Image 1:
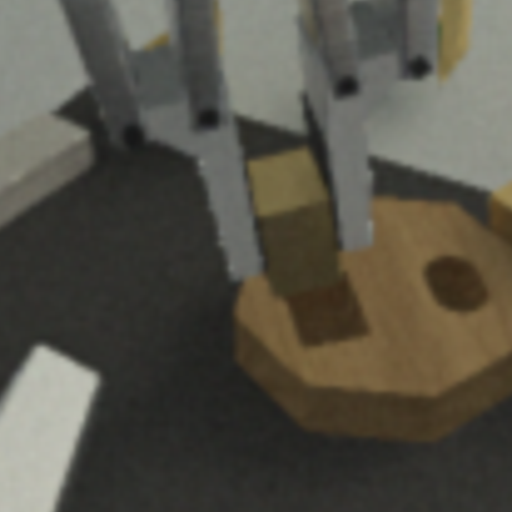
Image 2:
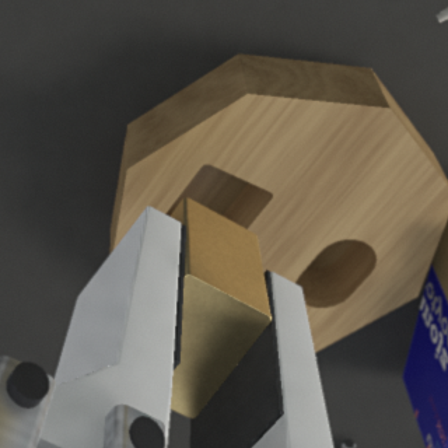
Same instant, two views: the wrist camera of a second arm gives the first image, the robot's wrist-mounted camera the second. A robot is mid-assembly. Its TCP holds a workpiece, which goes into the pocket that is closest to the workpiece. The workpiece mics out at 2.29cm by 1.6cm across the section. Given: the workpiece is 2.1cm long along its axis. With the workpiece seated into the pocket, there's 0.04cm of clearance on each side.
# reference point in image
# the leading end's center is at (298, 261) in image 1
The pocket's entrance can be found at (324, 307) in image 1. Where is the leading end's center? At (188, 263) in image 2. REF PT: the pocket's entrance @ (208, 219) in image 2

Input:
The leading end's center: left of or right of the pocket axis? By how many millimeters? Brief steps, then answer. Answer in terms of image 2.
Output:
Leading end at (188, 263), pocket at (208, 219)
Gap along the axis ≈ 14.6 mm
Pushed straight in, it lands at (183, 207)
Its miss has a component of 23.5 px left
Scale that way ≈ 5.04 px/mm
Offset = 23.5 / 5.04 = 4.7 mm
Answer: Left, 4.7 mm
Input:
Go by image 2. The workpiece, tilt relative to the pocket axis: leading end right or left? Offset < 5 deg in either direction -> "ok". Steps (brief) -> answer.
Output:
Leading end at (188, 263)
20 mm back along its center line: (190, 343)
If it were straight, that would be at (195, 357)
The difference has a component of 3.4 px left
At about 6.32 px/mm, that's 3.4 / 6.32 = 0.5 mm
Its rear end leans asin(0.5 / 20) = 1° that way, so its leading end points right
Answer: ok
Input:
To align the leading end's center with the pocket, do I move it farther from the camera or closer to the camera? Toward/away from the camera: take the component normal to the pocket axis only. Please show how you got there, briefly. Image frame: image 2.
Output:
Image 2: leading end at (188, 263), pocket at (208, 219)
Image 1: leading end at (298, 261), pocket at (324, 307)
Let g be the gap along the axis, d the offset away from image 2's camera, and s the offset to the right in image 2
s ≈ -4.7 mm
In image 2 it looks 7.0 mm out along the axis: 0.68 g + 0.73 d + 0.01 s = 7.0
In image 1 it looks 10.1 mm out along the axis: 0.75 g - 0.42 d + 0.52 s = 10.1
Solving: g = 14.5 mm, d = -3.9 mm
Answer: Farther
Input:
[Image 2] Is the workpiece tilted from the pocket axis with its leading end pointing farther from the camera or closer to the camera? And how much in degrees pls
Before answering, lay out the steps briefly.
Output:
If it were straight, the workpiece would be seen about 46° from end-on
It's seen about 36° from end-on
Its rear end leans 46 - 36 = 10° closer to the camera, so its leading end points farther from the camera
Answer: Farther, 10 deg
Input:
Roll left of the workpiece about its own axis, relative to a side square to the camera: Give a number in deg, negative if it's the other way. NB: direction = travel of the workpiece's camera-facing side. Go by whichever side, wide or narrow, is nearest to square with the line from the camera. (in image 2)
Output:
-34
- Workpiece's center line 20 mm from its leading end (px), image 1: (284, 186)
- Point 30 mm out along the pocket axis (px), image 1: (324, 203)
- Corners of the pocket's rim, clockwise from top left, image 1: (277, 281), (346, 268), (373, 335), (301, 349)
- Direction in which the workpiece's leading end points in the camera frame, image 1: [0.12, 0.88, 0.46]
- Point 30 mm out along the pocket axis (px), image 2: (223, 347)
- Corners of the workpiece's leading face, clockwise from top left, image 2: (184, 195), (259, 235), (191, 327), (117, 290)
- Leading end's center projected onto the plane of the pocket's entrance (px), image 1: (298, 311)
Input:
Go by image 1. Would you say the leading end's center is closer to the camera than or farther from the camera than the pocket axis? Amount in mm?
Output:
Closer, 1.1 mm
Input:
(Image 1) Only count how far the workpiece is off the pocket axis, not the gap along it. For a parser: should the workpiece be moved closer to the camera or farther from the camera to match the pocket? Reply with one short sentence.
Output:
It should be moved farther from the camera.
